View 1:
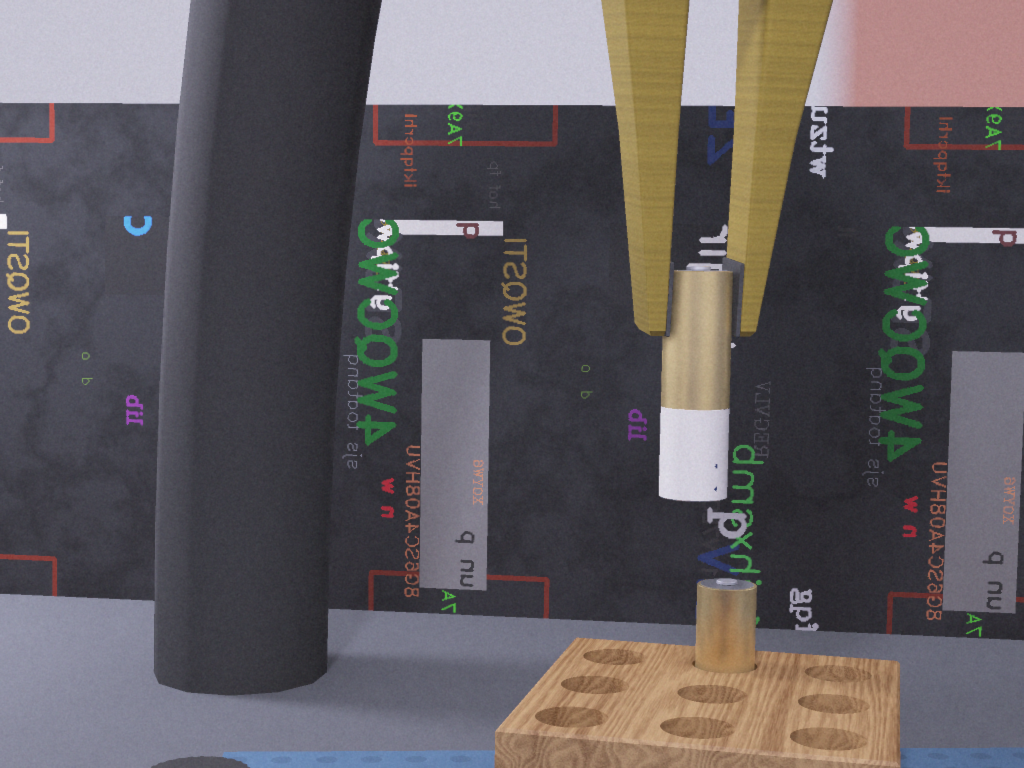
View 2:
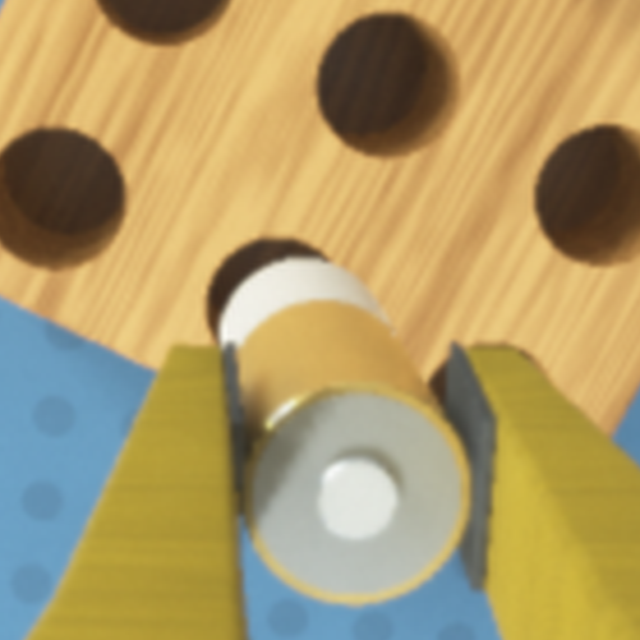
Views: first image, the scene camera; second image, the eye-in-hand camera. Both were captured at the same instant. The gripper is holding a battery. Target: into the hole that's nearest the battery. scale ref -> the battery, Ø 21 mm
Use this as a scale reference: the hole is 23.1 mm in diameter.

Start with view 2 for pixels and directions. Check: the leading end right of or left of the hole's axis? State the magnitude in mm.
Left, 0.5 mm
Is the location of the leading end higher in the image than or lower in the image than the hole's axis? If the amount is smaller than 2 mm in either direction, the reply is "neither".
Higher
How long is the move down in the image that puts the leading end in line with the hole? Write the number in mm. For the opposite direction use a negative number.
8.5
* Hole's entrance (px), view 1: [697, 727]
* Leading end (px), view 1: [692, 497]
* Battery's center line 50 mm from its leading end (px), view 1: [696, 335]
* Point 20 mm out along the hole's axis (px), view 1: [699, 663]
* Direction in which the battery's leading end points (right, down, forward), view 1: [-0.02, 1.00, 0.08]
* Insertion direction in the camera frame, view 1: [-0.02, 1.00, 0.08]
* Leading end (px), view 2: [303, 341]
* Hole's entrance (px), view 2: [275, 306]
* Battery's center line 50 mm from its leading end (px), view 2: [337, 440]
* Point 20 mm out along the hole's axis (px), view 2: [283, 330]
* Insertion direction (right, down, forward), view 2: [-0.03, -0.25, 0.97]
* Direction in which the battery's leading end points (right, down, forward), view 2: [-0.03, -0.25, 0.97]
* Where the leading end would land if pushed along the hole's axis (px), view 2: [273, 254]
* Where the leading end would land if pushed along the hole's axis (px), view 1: [687, 719]
